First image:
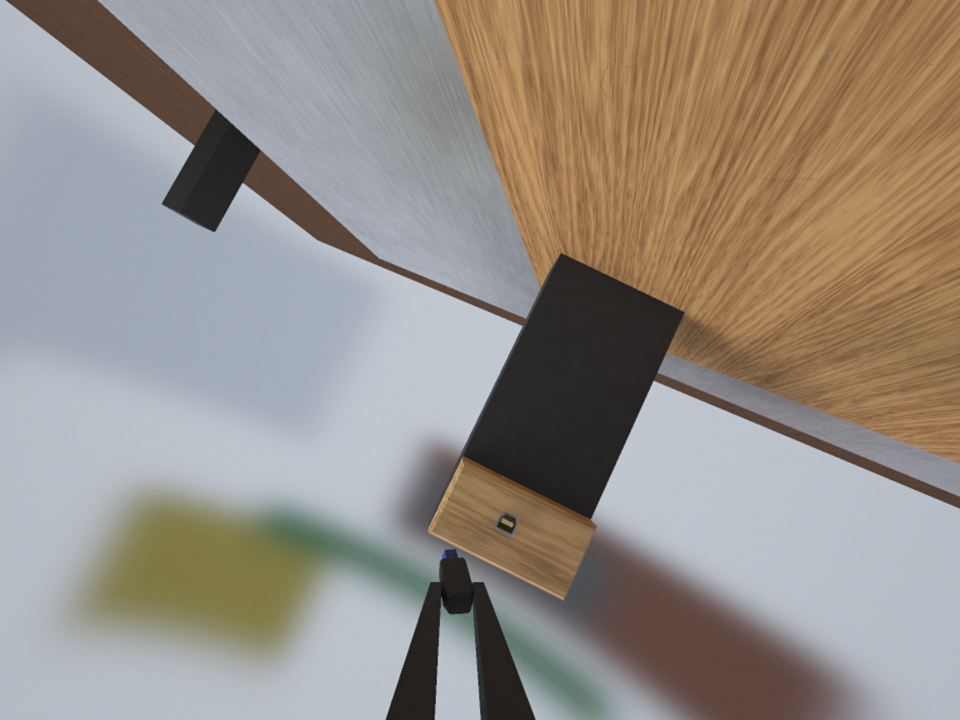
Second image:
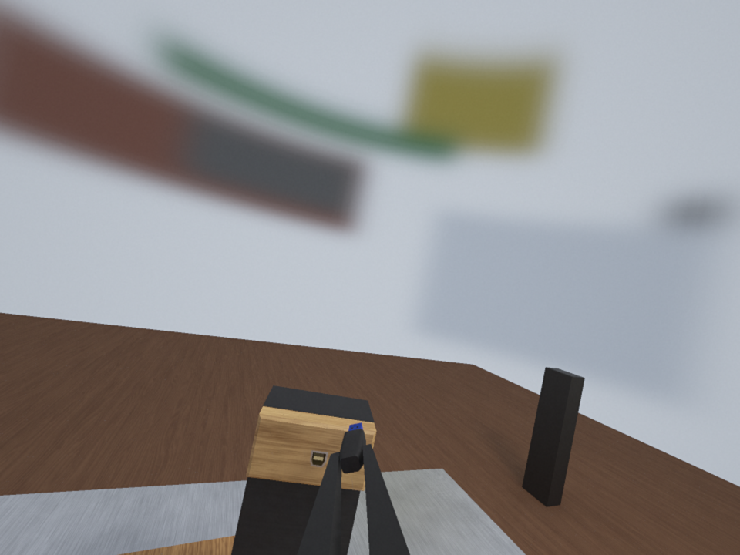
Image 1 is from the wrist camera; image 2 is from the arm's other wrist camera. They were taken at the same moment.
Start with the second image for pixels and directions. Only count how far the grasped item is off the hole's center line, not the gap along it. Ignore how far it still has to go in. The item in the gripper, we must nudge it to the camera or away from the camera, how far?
Away from the camera, 20 mm.

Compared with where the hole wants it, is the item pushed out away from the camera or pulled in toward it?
Pulled in

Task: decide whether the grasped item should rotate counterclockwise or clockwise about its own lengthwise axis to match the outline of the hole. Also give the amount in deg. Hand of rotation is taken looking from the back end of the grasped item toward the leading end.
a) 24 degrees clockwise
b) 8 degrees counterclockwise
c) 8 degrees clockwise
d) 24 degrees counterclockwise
a

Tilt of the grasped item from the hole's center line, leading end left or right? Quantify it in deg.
right, 10 degrees

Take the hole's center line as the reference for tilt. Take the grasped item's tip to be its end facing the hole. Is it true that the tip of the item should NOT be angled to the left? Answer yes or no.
no

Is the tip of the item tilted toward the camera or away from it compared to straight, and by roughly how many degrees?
Away from the camera, 2°

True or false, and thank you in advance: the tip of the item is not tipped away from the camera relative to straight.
False
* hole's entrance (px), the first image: (507, 523)
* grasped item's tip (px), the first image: (450, 556)
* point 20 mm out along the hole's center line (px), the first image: (510, 537)
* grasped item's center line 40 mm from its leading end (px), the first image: (459, 603)
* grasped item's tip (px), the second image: (356, 429)
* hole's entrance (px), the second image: (318, 459)
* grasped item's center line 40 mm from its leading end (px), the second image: (350, 464)
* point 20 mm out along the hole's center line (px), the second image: (317, 478)
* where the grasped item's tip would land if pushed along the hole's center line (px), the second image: (356, 425)
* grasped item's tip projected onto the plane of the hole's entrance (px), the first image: (450, 552)
